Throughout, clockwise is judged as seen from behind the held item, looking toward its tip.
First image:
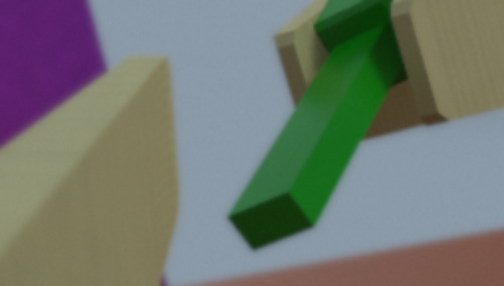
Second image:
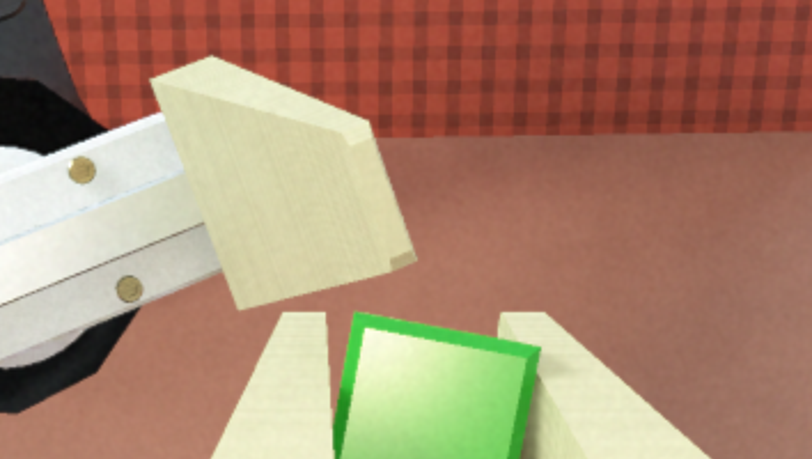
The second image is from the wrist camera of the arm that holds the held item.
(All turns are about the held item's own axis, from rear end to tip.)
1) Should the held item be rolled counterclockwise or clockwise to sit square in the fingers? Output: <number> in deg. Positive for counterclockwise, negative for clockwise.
10.5
